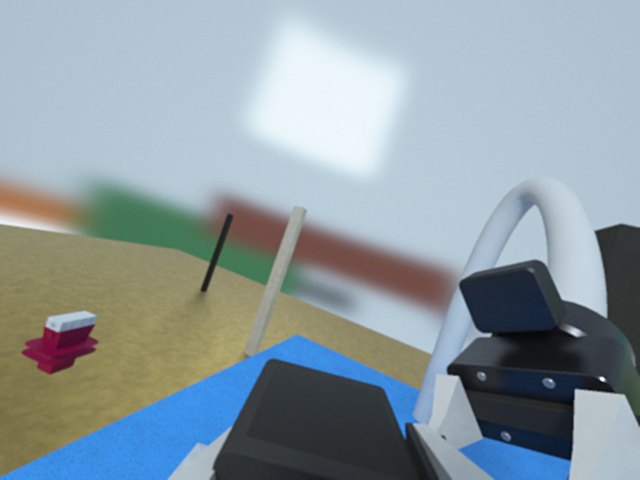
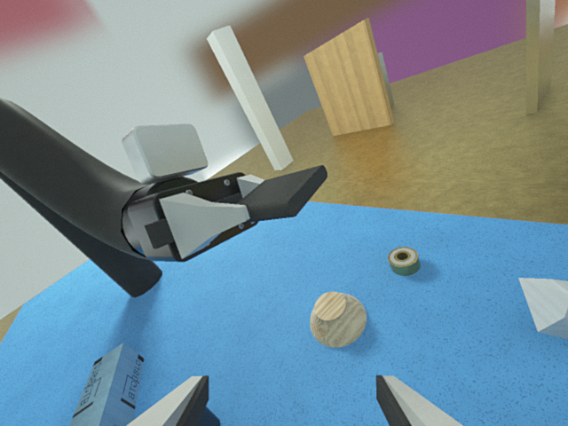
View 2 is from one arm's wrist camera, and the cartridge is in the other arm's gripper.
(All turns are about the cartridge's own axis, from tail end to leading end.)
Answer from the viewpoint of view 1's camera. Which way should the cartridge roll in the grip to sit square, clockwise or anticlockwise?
anticlockwise
